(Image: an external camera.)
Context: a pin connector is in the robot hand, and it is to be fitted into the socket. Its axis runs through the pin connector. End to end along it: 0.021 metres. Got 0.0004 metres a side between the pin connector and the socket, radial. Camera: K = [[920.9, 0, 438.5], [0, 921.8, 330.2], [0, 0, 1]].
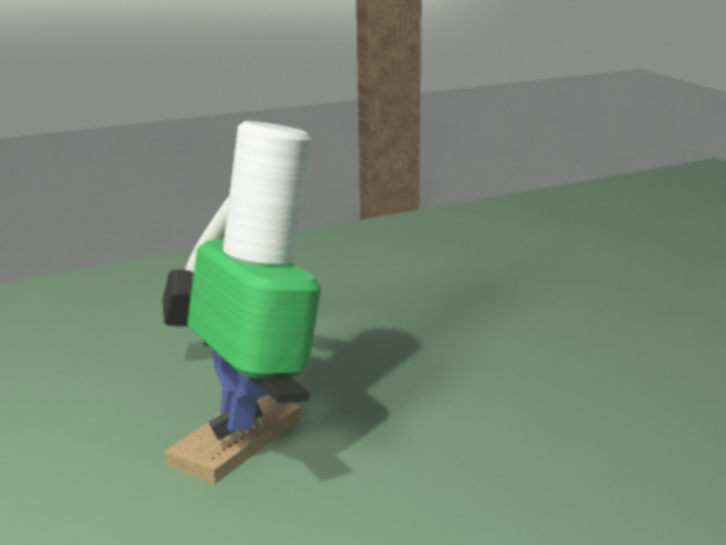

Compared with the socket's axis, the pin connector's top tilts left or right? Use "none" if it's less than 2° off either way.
Left

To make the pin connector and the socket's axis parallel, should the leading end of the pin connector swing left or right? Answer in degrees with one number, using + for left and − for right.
14.2

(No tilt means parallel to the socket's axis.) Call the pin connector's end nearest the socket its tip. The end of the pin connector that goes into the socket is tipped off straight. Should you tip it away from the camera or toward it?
toward

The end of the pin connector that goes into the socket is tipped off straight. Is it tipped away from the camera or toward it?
away

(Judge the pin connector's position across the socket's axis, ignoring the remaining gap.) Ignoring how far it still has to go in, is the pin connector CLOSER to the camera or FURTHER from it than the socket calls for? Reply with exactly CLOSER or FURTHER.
FURTHER

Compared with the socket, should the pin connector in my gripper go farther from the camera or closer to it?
It should go closer to the camera.

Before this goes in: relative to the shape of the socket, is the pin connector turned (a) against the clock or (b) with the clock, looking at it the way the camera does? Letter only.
b

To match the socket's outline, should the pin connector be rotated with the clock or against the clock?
against

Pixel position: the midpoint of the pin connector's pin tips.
(243, 434)

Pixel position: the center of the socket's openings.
(227, 447)

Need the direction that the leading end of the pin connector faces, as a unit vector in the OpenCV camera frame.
[0.18, 0.75, 0.64]

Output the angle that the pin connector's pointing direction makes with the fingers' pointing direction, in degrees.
31.9

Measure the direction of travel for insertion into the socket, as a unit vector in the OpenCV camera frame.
[-0.02, 0.89, 0.45]

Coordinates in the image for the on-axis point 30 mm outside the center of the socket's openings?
(223, 406)

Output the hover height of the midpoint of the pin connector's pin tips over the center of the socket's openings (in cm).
0.61

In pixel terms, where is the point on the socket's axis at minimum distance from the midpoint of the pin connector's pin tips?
(226, 439)

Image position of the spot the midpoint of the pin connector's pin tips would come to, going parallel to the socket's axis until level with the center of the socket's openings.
(244, 442)
